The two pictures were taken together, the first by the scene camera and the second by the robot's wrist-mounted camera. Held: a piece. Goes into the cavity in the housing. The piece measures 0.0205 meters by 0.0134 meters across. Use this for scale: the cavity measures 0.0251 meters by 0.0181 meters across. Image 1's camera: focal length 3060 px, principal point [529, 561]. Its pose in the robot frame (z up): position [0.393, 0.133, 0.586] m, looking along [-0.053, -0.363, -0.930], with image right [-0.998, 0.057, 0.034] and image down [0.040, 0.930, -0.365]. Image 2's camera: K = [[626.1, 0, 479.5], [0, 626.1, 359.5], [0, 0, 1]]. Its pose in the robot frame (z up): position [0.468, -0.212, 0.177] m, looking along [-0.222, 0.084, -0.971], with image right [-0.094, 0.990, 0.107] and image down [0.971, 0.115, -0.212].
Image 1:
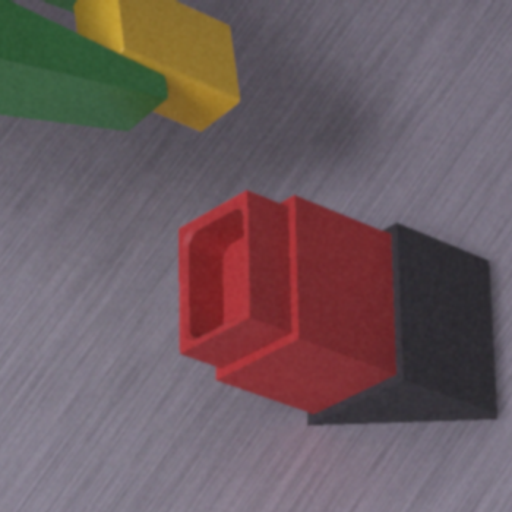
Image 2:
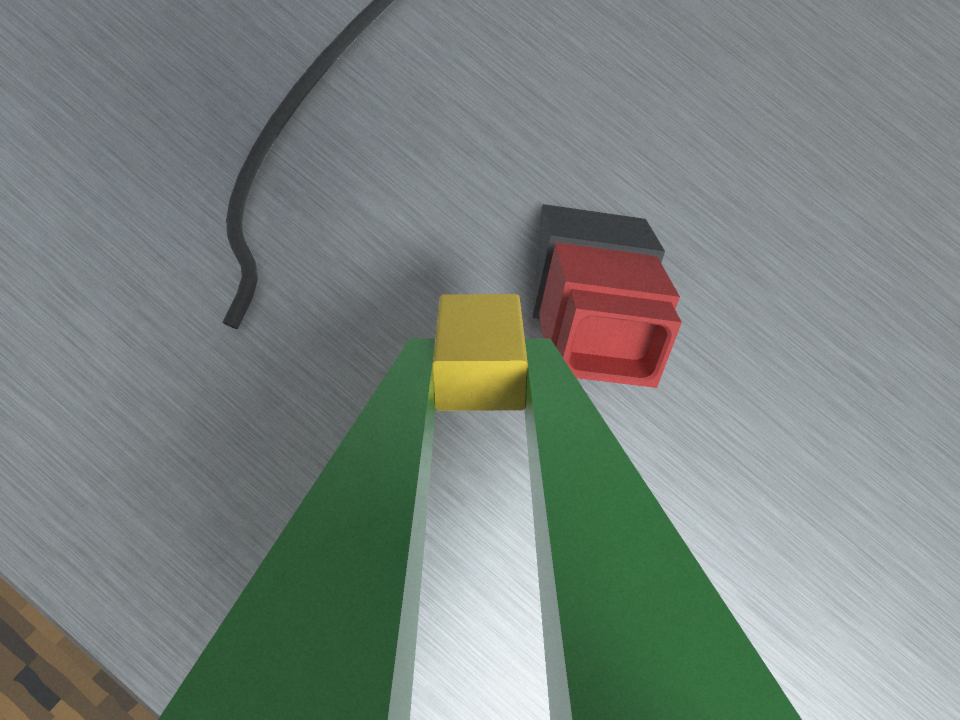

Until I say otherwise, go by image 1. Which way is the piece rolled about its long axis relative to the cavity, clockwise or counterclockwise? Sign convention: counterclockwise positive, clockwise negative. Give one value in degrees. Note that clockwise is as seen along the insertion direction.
8.4
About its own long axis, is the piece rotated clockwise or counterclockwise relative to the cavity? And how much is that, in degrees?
counterclockwise, 8.4 degrees
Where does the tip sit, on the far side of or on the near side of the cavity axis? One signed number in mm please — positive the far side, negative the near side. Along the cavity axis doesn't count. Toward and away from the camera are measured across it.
17
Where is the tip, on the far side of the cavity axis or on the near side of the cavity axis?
far side
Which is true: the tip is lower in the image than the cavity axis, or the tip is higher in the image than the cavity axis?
higher
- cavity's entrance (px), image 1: [213, 272]
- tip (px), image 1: [215, 78]
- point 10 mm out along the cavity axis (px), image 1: [176, 258]
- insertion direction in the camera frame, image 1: [0.70, 0.23, 0.68]
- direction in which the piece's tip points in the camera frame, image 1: [0.69, 0.23, 0.69]
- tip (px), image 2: [479, 316]
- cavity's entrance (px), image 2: [618, 349]
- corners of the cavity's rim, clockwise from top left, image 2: [582, 316], [671, 328], [652, 381], [567, 370]
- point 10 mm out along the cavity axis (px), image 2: [625, 370]
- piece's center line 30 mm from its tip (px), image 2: [480, 383]
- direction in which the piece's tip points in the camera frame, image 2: [0.00, -0.55, 0.84]
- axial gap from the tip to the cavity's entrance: 6 mm
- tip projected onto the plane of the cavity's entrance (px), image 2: [479, 306]
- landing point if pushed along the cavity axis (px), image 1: [235, 87]
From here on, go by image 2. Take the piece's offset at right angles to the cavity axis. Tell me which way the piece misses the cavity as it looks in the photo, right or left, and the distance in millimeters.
Left, 35 millimeters
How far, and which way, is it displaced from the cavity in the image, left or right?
35 mm left
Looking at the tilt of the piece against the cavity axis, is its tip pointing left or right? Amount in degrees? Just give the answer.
left, 0.3 degrees
